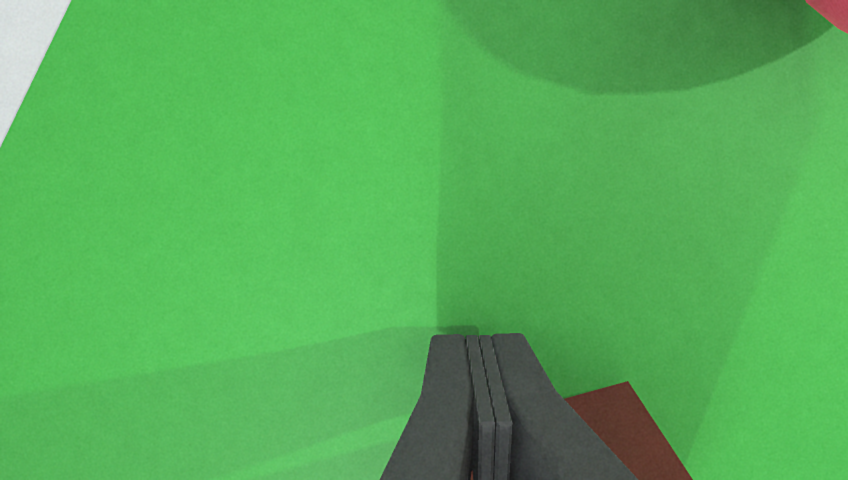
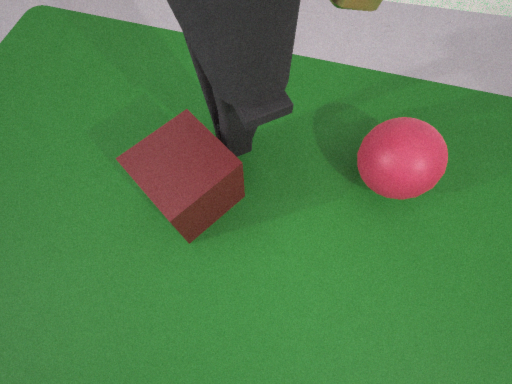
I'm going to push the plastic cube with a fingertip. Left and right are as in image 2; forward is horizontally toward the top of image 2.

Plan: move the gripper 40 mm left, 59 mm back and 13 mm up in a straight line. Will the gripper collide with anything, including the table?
Yes.
